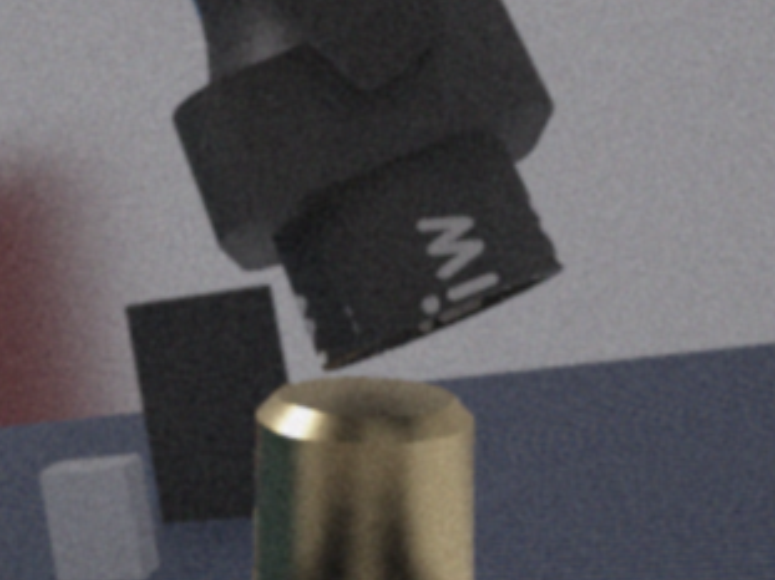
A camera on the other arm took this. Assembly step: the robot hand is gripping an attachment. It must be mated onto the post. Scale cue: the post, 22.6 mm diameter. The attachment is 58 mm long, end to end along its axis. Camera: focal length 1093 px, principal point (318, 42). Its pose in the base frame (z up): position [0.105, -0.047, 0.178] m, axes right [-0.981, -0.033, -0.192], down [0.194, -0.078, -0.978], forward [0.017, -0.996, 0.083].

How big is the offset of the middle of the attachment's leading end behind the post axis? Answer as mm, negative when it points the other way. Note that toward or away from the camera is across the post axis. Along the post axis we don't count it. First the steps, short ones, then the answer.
Leading end at (444, 321), post at (365, 395)
Gap along the axis ≈ 7.6 mm
Pushed straight on, it lands at (444, 395)
Its miss has a component of 1.8 px away from the viewer
Scale that way ≈ 2.16 px/mm
Offset = 1.8 / 2.16 = 0.8 mm
Answer: +0.8
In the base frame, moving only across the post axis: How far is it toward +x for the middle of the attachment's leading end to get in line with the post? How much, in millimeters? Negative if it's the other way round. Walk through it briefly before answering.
Move to the right ≈ -8.2 mm, along [-0.98, 0.05, -0.21]
Move away from the viewer ≈ -0.8 mm, along [-0.04, -1.00, -0.03]
x: -8.2 × -0.98 + -0.8 × -0.04 = 8.1 mm
Answer: +8.1
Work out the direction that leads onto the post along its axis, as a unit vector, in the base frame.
[0.21, 0.02, -0.98]
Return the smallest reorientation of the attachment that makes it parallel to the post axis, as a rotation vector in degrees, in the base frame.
[-13, -24, -3]
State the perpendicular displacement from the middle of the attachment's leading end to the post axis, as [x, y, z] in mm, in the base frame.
[8.1, 0.4, 1.7]
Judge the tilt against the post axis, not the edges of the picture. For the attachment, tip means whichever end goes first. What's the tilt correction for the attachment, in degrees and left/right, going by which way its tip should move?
24° left
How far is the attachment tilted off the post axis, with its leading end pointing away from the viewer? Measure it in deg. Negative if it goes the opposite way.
-13
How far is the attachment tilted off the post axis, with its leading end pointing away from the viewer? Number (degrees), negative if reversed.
-13
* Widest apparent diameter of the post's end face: 178 px
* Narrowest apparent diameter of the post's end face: 40 px
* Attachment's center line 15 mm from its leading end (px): (388, 192)
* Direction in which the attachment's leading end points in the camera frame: [0.37, 0.87, -0.33]
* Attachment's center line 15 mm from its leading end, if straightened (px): (445, 178)
